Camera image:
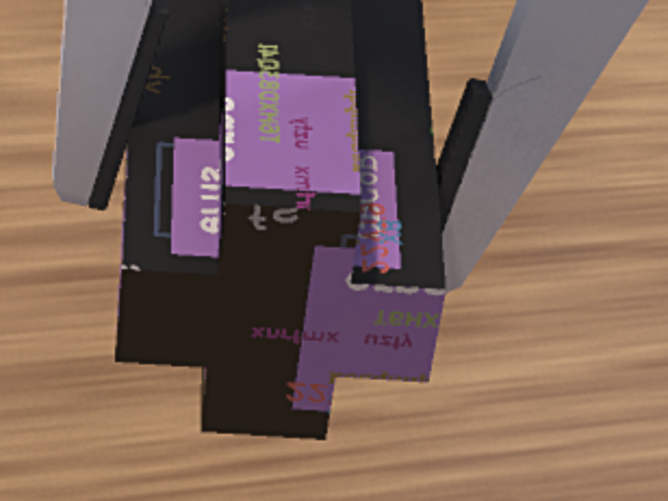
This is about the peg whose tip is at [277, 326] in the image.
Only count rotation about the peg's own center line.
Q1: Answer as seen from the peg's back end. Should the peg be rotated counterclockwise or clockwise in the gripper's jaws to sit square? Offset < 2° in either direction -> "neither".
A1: Counterclockwise

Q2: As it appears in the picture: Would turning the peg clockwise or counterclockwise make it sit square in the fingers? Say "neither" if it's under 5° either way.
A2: Clockwise
